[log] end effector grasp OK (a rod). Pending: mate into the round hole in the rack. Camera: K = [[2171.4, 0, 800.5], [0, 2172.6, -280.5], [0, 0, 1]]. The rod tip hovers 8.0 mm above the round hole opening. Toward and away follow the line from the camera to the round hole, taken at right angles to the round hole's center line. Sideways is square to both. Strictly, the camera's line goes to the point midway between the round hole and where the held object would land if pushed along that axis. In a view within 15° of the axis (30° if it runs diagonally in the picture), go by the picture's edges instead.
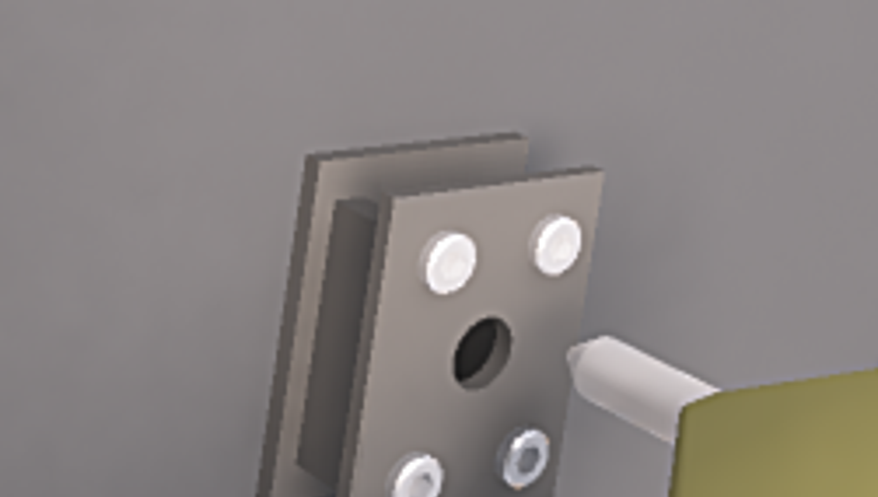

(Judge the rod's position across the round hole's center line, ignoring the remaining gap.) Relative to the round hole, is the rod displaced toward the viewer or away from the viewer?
Away from the viewer
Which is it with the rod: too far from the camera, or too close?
Too far from the camera, 1.1 mm.
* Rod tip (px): (573, 354)
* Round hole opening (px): (482, 353)
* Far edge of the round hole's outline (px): (505, 365)
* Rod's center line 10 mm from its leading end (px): (658, 398)
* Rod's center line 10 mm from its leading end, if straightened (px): (658, 399)
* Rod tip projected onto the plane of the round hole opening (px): (510, 321)
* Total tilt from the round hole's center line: 1°
